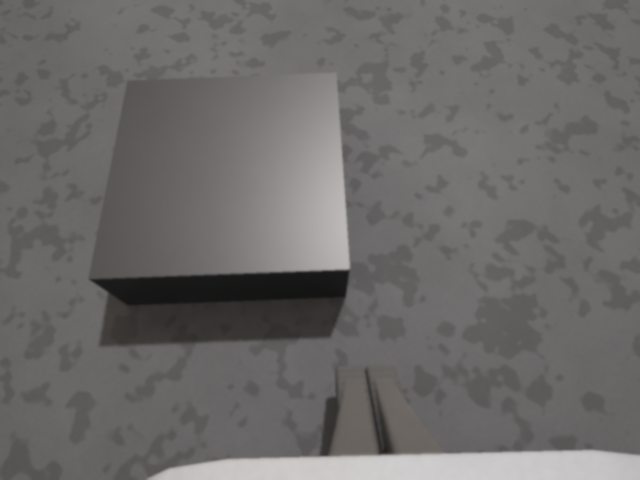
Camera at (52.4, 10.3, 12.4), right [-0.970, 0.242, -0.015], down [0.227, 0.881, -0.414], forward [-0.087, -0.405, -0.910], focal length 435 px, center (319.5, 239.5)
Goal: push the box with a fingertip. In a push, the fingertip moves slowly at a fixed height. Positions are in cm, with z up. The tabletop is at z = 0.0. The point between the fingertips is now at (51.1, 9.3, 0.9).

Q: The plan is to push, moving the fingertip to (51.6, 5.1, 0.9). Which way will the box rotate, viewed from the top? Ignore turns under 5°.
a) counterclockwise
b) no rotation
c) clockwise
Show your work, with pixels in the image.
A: The push goes from (365, 383) to (307, 242).
In the image, it goes mostly up.
The center of mass is at (234, 186). Projected to the push's height, it's at (236, 191).
The push's line passes right of the center of mass.
Pushing up, right of the center of mass, turns it counterclockwise.
Answer: a
